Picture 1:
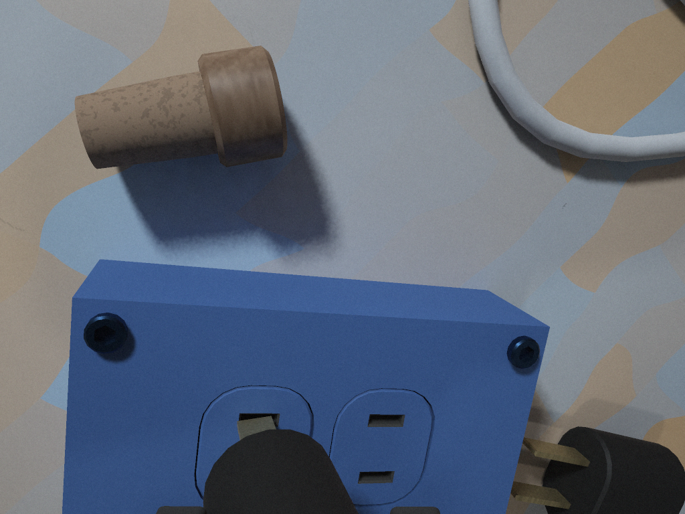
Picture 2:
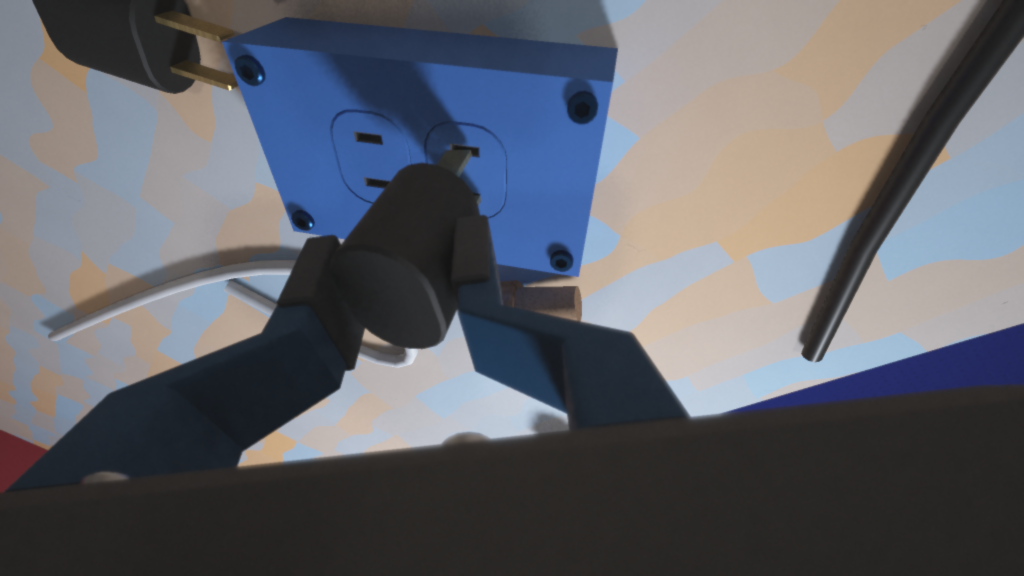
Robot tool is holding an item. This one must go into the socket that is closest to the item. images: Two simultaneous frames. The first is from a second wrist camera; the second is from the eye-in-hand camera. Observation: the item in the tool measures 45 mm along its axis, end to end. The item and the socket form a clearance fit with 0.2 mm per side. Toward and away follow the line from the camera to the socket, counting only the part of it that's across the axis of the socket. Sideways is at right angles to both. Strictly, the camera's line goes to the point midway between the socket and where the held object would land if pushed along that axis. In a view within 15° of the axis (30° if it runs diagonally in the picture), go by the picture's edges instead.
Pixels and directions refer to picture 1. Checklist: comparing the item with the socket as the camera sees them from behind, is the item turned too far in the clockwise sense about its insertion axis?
No

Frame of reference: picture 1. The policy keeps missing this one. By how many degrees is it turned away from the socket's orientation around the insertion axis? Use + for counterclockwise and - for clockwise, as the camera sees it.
8.7°

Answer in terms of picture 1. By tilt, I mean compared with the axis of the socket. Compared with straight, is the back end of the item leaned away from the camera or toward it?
Toward the camera

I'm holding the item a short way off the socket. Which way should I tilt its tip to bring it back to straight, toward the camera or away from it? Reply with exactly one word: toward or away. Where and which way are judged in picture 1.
toward

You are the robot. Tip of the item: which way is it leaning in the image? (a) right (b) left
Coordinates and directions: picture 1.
b

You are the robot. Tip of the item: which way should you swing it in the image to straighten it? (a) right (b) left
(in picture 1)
a
